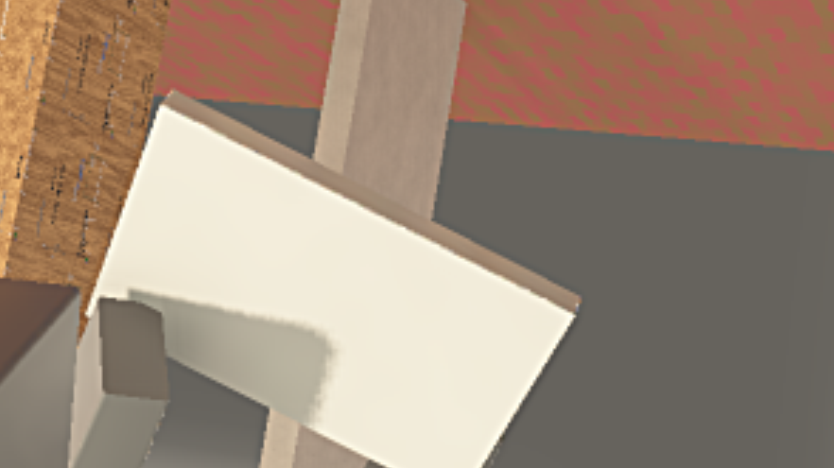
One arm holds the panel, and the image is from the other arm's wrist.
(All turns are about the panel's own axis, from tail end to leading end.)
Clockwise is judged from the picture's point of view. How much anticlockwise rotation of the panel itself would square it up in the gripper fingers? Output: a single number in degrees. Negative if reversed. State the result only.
27
